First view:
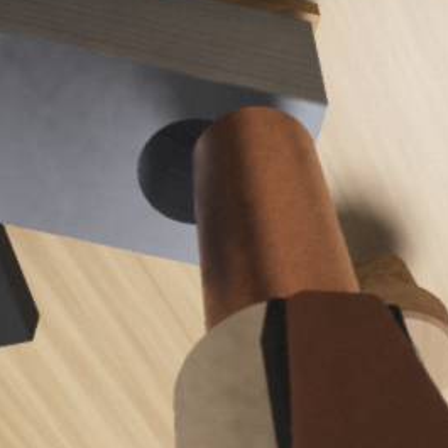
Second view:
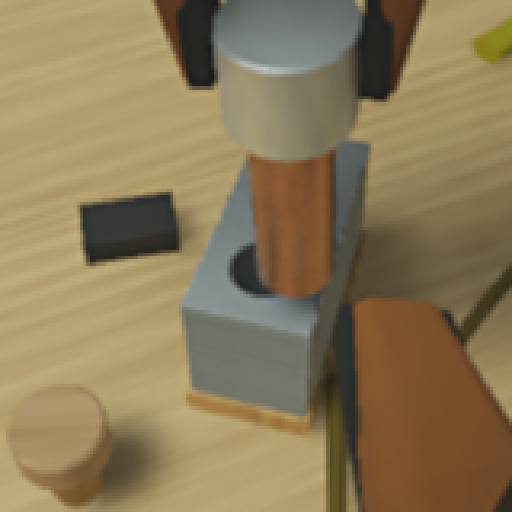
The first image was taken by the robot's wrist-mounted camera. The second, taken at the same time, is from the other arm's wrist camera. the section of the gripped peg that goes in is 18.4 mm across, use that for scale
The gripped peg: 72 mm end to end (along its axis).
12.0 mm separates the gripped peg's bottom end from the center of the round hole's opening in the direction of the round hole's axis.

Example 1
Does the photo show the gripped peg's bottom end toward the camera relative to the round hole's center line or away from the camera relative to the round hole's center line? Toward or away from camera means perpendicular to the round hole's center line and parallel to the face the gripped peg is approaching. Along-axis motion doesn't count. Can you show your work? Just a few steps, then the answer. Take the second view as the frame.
The second view: tip at (295, 265), round hole at (265, 268)
The first view: tip at (254, 163), round hole at (196, 173)
Let g be the gap along the axis, d the offset away from the second view's camera, and s the offset to the right in the second view
s ≈ 7.5 mm
In the second view it looks 0.7 mm out along the axis: 0.64 g + 0.76 d - 0.02 s = 0.7
In the first view it looks 8.4 mm across the axis (right is positive): -1.0 d - 0.09 s = 8.4
Solving: g = 12.1 mm, d = -9.1 mm
So: toward
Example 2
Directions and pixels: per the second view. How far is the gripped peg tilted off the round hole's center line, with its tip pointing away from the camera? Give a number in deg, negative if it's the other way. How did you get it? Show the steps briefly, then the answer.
If it were straight, the gripped peg would be seen about 40° from end-on
It's seen about 36° from end-on
Its back end leans 40 - 36 = 4° toward the camera, so its tip points away from the camera
So: 4
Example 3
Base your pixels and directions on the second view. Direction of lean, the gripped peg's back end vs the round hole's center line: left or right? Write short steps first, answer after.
Tip at (295, 265)
50 mm back along its center line: (290, 114)
If it were straight, that would be at (300, 101)
The difference has a component of 10.2 px left
At about 5.11 px/mm, that's 10.2 / 5.11 = 2.0 mm
Its back end leans asin(2.0 / 50) = 2° that way, so its tip points right
So: left
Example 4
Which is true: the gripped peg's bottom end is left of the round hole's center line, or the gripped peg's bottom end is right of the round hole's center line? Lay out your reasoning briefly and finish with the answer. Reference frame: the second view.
Tip at (295, 265), round hole at (265, 268)
Gap along the axis ≈ 12.0 mm
Pushed straight in, it lands at (294, 296)
Its miss has a component of 29.3 px right
Scale that way ≈ 3.93 px/mm
Offset = 29.3 / 3.93 = 7.5 mm
So: right
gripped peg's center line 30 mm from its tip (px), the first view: (277, 282)
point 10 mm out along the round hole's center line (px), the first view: (194, 203)
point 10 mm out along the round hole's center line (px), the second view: (265, 242)
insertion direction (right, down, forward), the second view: [0.02, 0.64, 0.76]
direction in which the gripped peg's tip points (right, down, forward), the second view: [0.06, 0.59, 0.81]
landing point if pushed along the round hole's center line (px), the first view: (252, 129)
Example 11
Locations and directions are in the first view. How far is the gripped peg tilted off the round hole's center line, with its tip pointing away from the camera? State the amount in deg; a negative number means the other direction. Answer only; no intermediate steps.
-2
